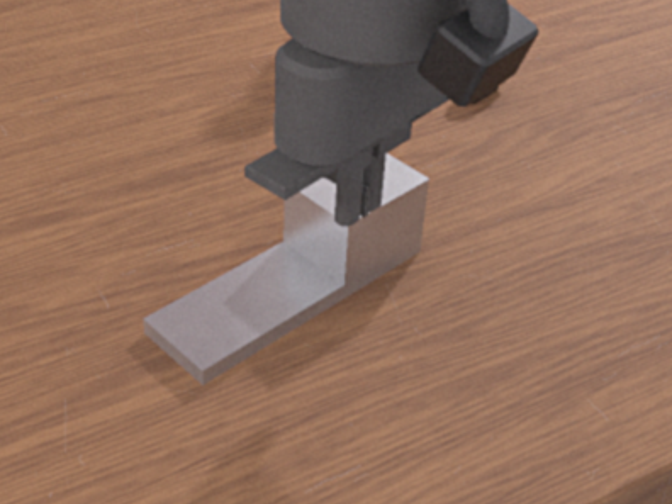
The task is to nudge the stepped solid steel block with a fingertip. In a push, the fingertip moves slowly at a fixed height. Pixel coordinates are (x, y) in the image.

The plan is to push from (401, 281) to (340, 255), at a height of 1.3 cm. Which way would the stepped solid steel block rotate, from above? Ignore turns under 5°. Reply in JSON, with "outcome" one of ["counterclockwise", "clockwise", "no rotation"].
{"outcome": "no rotation"}

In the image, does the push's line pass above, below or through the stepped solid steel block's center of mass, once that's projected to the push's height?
Through it

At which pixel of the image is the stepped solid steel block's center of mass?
(330, 238)

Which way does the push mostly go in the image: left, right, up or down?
left
